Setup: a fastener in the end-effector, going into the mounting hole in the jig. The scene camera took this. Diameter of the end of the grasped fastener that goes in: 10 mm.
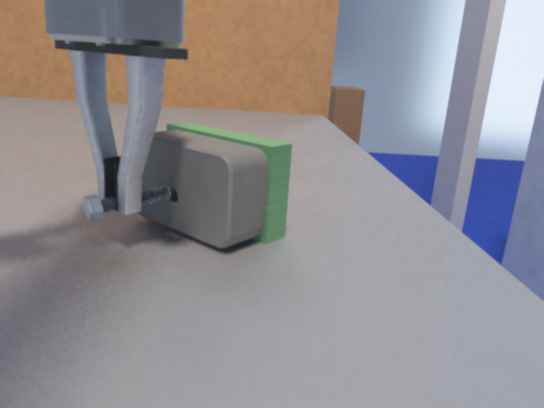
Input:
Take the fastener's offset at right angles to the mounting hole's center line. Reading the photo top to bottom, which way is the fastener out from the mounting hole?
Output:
Toward the top

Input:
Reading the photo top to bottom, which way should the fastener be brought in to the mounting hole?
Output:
Toward the bottom

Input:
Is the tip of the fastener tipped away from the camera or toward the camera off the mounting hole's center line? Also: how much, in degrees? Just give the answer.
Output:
15.5° toward

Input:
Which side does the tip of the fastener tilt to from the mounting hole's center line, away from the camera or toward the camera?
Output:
toward

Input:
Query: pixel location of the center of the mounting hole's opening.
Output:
(172, 196)

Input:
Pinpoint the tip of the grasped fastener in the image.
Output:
(167, 192)

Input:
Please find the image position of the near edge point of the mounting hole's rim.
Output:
(177, 195)

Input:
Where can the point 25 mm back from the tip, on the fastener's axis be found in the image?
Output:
(134, 199)

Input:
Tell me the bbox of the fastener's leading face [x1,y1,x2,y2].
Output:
[165, 185, 170, 198]

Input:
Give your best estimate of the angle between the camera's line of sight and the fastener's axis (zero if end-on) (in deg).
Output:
68.4

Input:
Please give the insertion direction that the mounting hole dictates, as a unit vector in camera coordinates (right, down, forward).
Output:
[0.63, -0.19, 0.75]

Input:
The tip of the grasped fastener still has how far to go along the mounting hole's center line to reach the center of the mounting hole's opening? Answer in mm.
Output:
3.3 mm

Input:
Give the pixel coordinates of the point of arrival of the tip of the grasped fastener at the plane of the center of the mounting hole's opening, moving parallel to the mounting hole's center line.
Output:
(171, 191)

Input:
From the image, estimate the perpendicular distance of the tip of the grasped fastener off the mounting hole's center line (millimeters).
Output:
3.4
